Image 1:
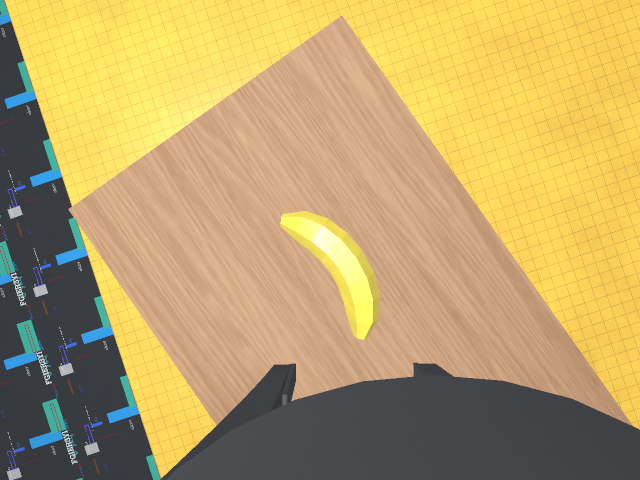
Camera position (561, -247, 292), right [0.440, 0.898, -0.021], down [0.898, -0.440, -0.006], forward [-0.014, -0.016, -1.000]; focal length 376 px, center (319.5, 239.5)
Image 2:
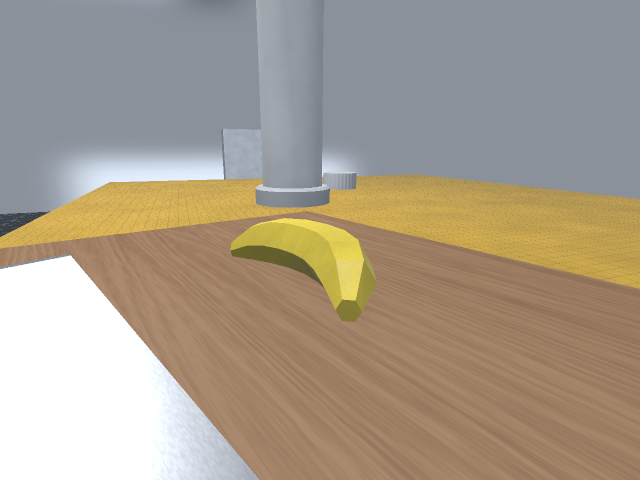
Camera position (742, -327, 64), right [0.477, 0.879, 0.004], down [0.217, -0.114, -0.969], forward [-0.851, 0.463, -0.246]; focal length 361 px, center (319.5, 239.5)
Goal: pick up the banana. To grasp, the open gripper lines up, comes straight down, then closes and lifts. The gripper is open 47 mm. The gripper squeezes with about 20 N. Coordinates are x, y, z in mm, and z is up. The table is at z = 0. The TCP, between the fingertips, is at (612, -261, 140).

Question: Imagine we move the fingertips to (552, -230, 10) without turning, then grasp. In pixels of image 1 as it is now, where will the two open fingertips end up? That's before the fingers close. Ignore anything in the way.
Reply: (312, 221) and (375, 220)

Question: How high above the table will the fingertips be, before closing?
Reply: 10 mm

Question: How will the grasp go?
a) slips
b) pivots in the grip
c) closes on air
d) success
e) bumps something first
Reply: e
